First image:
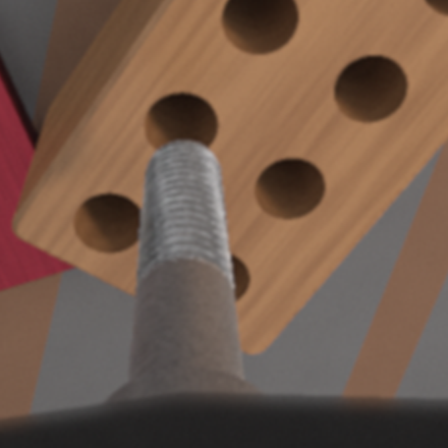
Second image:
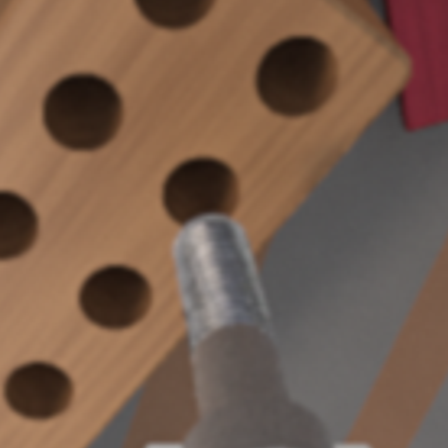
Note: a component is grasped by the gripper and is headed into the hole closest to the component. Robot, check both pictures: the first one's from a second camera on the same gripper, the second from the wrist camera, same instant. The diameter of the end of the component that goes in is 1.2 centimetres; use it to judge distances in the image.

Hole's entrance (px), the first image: (181, 125)
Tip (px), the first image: (183, 173)
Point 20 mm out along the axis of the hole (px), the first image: (183, 187)
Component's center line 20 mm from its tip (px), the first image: (184, 246)
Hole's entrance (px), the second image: (201, 193)
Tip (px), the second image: (211, 246)
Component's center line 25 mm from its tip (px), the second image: (229, 334)
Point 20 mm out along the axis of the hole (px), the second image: (212, 246)
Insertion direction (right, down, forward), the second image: [-0.01, -0.57, 0.82]
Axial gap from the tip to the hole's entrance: 0.0179 m
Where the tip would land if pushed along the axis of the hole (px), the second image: (201, 200)
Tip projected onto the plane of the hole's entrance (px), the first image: (180, 120)
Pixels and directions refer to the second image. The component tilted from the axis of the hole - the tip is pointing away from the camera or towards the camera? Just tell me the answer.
Towards
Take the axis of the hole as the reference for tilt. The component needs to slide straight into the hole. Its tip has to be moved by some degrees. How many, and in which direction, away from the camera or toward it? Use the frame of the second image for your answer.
3.5 degrees, away from the camera.
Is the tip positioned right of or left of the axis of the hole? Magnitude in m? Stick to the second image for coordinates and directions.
0.0002 m left
